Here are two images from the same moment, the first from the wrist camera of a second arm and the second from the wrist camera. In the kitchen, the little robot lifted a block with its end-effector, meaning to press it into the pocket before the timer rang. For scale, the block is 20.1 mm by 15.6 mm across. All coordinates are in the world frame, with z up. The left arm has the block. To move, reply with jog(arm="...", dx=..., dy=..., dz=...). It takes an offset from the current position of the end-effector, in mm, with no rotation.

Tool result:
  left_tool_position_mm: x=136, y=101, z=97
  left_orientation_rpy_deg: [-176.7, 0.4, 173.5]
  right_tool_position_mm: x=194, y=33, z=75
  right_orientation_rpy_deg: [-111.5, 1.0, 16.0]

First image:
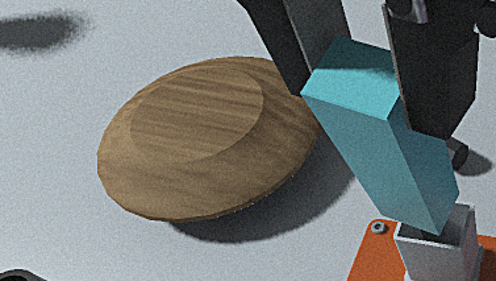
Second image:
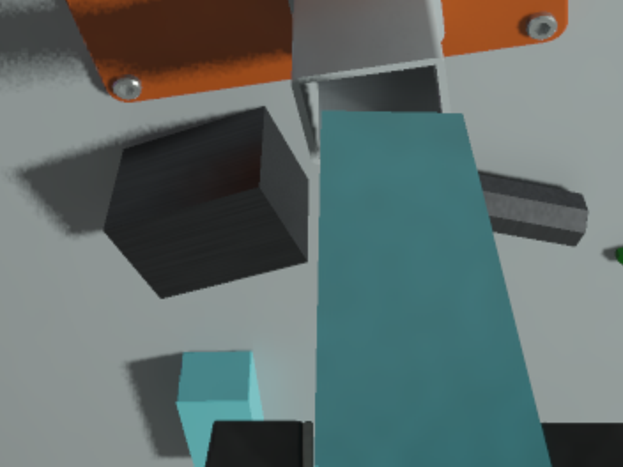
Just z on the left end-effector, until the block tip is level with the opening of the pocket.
jog(arm="left", dx=0, dy=0, dz=-12)
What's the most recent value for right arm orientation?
[-111.5, 1.0, 16.0]
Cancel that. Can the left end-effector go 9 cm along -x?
jog(arm="left", dx=-90, dy=0, dz=0)
